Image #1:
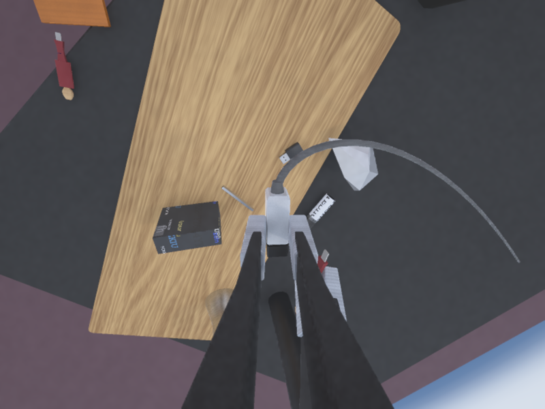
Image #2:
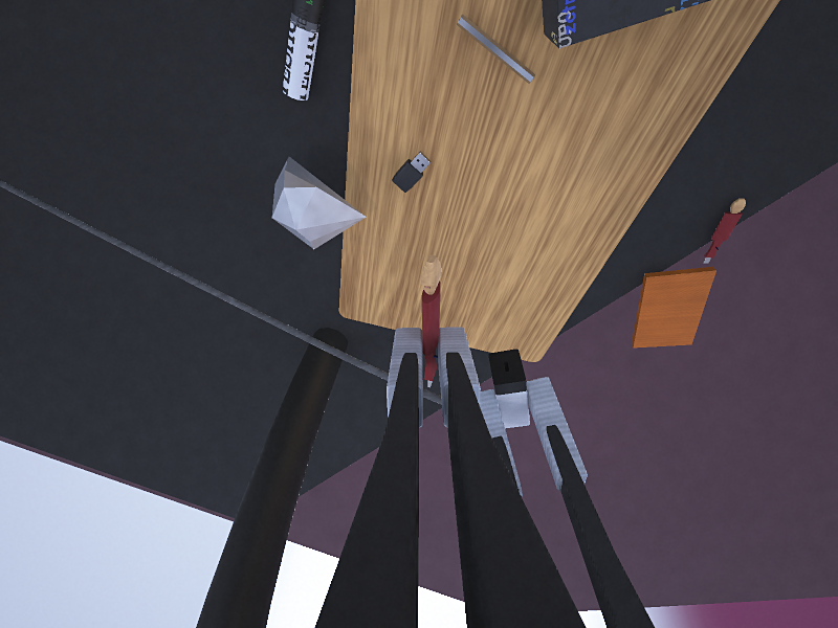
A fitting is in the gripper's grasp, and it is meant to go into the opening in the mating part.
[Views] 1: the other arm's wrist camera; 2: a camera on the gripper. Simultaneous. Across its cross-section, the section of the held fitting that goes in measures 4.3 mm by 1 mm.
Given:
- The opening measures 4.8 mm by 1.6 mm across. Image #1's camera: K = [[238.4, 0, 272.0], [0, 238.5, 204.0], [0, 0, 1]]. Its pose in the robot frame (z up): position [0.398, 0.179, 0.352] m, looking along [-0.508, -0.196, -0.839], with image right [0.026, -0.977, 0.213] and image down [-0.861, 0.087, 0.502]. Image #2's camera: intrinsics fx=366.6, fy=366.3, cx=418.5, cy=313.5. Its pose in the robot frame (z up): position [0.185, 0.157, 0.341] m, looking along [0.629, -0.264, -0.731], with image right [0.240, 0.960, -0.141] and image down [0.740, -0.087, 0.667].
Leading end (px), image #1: x=326, y=251
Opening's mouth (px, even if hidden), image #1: x=276, y=248
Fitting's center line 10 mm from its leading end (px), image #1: x=321, y=263
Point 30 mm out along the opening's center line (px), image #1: x=275, y=286
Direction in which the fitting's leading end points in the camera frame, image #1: [0.25, -0.86, -0.45]
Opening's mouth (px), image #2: x=506, y=366
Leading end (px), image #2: x=430, y=383
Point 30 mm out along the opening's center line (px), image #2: x=498, y=315
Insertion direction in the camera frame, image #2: [0.25, 0.68, 0.69]
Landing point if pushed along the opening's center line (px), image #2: x=431, y=385
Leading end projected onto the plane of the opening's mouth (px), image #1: x=326, y=249

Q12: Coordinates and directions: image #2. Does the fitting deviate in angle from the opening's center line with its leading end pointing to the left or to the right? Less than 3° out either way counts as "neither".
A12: Left

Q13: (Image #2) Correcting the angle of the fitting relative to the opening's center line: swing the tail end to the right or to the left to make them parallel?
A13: Left

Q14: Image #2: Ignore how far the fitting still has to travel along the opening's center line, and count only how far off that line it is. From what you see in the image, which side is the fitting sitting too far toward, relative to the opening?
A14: The left

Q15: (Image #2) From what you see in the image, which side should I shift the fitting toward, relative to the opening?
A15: The right

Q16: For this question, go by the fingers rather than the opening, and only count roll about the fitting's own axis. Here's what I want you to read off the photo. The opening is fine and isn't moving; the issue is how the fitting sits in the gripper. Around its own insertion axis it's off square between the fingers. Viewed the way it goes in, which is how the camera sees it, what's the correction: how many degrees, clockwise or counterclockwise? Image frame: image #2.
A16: 17.4 degrees counterclockwise

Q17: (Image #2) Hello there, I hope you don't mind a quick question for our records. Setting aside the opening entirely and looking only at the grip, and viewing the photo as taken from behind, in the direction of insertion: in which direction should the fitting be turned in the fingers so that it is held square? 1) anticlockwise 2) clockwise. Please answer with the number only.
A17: 1

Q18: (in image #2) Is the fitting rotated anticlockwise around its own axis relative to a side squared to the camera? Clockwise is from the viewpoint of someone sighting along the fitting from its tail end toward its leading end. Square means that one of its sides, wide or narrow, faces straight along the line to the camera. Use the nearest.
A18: No
